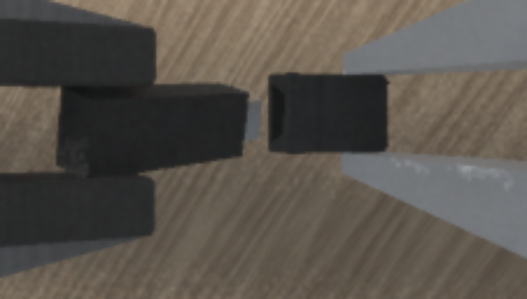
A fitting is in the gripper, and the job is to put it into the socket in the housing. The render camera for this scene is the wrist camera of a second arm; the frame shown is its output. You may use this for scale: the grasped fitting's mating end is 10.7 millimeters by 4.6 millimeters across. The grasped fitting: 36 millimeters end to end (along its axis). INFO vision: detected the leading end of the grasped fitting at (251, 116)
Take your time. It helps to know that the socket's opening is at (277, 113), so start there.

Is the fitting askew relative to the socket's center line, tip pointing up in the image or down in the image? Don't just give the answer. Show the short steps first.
Tip at (251, 116)
30 mm back along its center line: (109, 130)
If it were straight, that would be at (85, 116)
The difference has a component of 13.3 px down in the image
At about 6.31 px/mm, that's 13.3 / 6.31 = 2.1 mm
Its rear end leans asin(2.1 / 30) = 4° that way, so its tip points up in the image
Answer: up

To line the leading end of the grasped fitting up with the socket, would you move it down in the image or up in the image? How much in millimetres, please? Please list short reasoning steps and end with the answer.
Tip at (251, 116), socket at (277, 113)
Gap along the axis ≈ 11.7 mm
Pushed straight in, it lands at (310, 117)
Its miss has a component of 3.9 px down in the image
Scale that way ≈ 5.27 px/mm
Offset = 3.9 / 5.27 = 0.7 mm
Answer: 0.7 mm up

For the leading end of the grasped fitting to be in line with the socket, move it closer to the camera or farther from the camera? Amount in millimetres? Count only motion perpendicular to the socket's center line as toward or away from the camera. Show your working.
Tip at (251, 116), socket at (277, 113)
Gap along the axis ≈ 11.7 mm
Pushed straight in, it lands at (310, 117)
Its miss has a component of 32.7 px closer to the camera
Scale that way ≈ 2.45 px/mm
Offset = 32.7 / 2.45 = 13.3 mm
Answer: 13.3 mm farther

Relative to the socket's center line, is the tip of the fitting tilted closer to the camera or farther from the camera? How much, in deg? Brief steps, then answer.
If it were straight, the fitting would be seen about 65° from end-on
It's seen about 47° from end-on
Its rear end leans 65 - 47 = 18° closer to the camera, so its tip points farther from the camera
Answer: 18° farther
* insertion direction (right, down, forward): [0.92, 0.01, 0.39]
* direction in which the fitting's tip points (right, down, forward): [0.75, -0.06, 0.66]
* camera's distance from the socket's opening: 16.7 cm
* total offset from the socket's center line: 13.4 mm
